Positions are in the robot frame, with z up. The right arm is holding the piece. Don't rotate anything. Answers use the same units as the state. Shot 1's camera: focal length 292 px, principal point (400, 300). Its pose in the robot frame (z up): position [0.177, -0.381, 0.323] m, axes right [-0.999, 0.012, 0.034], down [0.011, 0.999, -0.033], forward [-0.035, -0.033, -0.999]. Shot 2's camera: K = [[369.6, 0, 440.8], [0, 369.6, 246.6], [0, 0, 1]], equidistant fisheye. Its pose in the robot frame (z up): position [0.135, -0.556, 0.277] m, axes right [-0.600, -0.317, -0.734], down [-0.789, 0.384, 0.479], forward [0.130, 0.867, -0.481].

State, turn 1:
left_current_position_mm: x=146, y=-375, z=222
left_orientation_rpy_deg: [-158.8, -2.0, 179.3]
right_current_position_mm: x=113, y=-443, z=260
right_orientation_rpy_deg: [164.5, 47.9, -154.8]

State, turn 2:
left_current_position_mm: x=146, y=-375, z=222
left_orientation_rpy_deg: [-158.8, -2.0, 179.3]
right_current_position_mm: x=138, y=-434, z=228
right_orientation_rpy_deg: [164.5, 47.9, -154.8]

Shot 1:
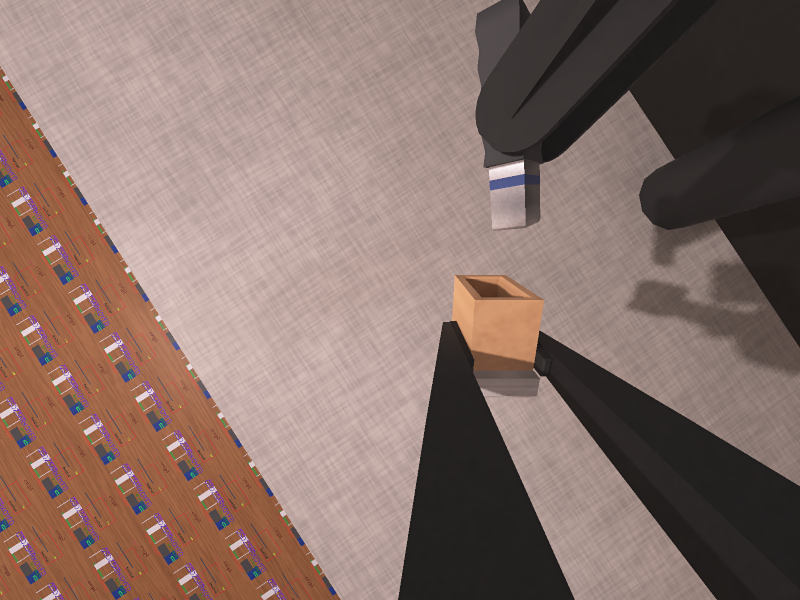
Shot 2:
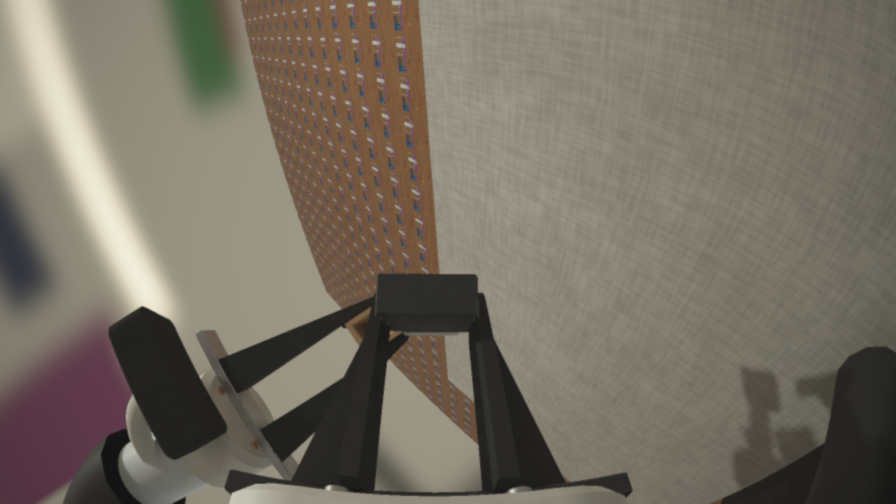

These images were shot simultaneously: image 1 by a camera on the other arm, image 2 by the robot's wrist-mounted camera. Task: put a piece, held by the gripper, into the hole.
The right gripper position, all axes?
x=138, y=-434, z=228
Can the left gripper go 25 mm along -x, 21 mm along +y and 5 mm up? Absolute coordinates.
x=121, y=-354, z=227
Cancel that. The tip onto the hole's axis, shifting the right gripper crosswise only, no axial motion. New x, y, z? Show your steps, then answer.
Now at x=138, y=-434, z=228
Move by x=14, y=6, z=18
x: 138 + 14 = 152
y: -434 + 6 = -428
z: 228 + 18 = 246
=> x=152, y=-428, z=246
